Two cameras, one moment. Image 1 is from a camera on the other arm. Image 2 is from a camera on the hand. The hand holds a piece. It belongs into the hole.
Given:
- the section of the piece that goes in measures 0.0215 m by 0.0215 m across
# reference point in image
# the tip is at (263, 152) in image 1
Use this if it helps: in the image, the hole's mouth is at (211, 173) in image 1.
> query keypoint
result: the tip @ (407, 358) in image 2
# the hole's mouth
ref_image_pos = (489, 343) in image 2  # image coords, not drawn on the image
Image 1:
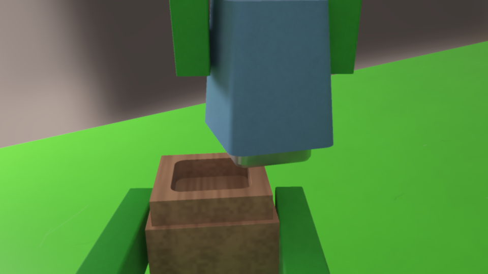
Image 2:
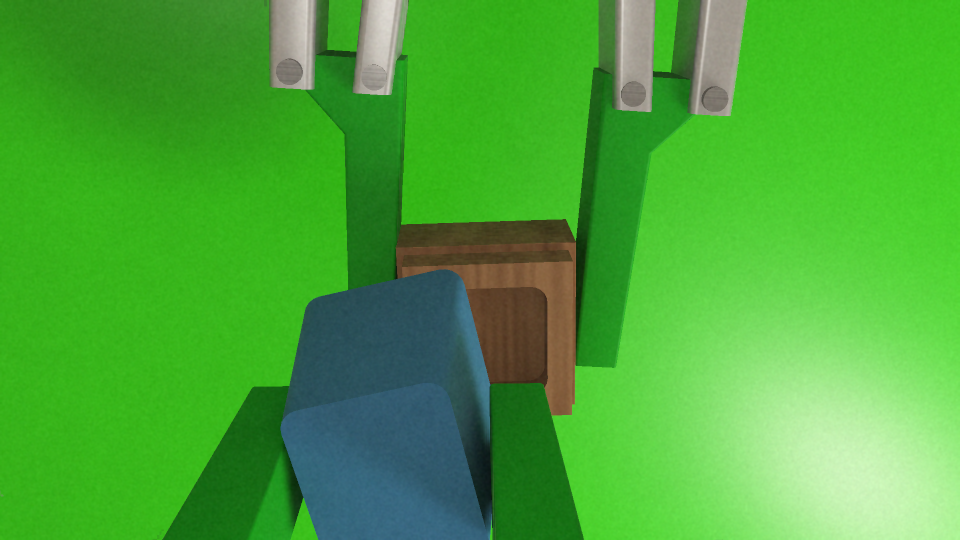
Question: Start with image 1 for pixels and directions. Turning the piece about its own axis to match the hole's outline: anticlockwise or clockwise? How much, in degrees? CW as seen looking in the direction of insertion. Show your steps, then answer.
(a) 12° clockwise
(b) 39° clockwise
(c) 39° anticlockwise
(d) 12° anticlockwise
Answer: Across its tip, its midline runs from (229, 155) to (297, 148)
Matched to the hole, that would run from (228, 153) to (299, 150)
So it's rolled about 12° anticlockwise
Answer: a

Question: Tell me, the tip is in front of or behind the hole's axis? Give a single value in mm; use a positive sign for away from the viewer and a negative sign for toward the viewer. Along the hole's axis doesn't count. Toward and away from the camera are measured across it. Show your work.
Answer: Image 1: tip at (263, 152), hole at (211, 173)
Image 2: tip at (407, 358), hole at (489, 343)
Let g be the gap along the axis, d the offset away from image 1's camera, and s the offset to the right in image 1
s ≈ 15.2 mm
In image 1 it looks 5.2 mm out along the axis: 0.91 g + 0.41 d - 0.03 s = 5.2
In image 2 it looks 1.4 mm out along the axis: 0.39 g + 0.91 d - 0.1 s = 1.4
Solving: g = 5.9 mm, d = 0.7 mm
Answer: 0.7

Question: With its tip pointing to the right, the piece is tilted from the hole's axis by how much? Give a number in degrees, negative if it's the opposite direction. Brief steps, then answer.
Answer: Tip at (263, 152)
30 mm back along its center line: (264, 45)
If it were straight, that would be at (263, 45)
The difference has a component of 1.8 px to the right
At about 3.79 px/mm, that's 1.8 / 3.79 = 0.5 mm
Its tail end leans asin(0.5 / 30) = 1° that way, so its tip points to the left
Answer: -1

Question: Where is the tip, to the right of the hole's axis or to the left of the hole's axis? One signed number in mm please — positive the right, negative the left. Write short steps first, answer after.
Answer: Tip at (263, 152), hole at (211, 173)
Gap along the axis ≈ 5.7 mm
Pushed straight in, it lands at (264, 170)
Its miss has a component of 52.8 px to the right
Scale that way ≈ 3.48 px/mm
Offset = 52.8 / 3.48 = 15.2 mm
Answer: 15.2

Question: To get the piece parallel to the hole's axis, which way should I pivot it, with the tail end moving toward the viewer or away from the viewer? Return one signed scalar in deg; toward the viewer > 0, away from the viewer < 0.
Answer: 1

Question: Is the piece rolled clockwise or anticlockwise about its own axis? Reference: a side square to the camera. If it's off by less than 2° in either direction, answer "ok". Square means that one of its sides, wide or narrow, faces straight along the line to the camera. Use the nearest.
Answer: Anticlockwise

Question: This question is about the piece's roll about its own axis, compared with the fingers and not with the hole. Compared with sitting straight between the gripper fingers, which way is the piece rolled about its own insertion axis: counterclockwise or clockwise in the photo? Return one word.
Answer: counterclockwise

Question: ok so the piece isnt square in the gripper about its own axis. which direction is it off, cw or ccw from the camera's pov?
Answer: ccw
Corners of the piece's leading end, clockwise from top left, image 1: (220, 144), (284, 137), (311, 160), (238, 169)
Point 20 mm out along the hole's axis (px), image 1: (208, 105)
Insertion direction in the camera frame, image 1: [0.02, 0.94, 0.33]
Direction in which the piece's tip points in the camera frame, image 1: [0.00, 0.95, 0.31]
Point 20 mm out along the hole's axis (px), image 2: (493, 389)
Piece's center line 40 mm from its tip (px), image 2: (388, 481)
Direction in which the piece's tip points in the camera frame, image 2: [-0.01, -0.33, 0.94]
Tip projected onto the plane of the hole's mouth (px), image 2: (408, 346)

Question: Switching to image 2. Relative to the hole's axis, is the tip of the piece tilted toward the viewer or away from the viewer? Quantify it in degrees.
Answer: Toward, 1°
